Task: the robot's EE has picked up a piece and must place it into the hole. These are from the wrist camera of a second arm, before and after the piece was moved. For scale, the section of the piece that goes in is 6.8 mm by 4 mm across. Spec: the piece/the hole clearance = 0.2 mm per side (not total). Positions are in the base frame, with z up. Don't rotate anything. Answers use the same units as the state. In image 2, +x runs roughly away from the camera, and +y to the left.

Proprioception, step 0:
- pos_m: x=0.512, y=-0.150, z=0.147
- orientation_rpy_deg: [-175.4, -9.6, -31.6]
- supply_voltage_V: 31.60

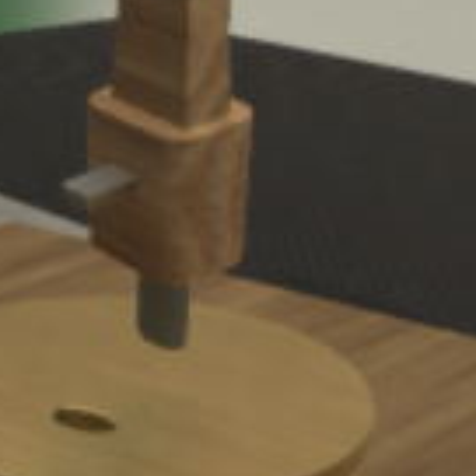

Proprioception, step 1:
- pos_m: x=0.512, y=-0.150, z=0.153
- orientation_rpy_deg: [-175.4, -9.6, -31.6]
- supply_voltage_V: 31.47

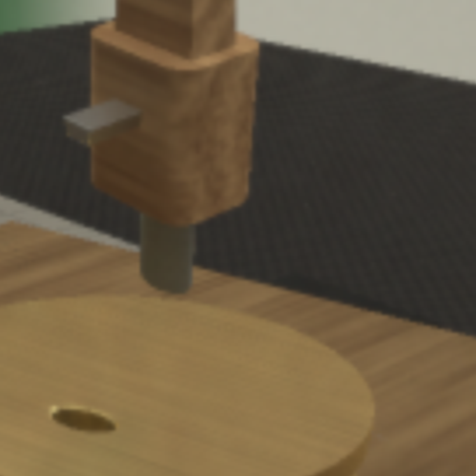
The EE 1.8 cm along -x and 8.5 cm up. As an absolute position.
x=0.494, y=-0.150, z=0.238
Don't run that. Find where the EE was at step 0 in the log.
x=0.512, y=-0.150, z=0.147
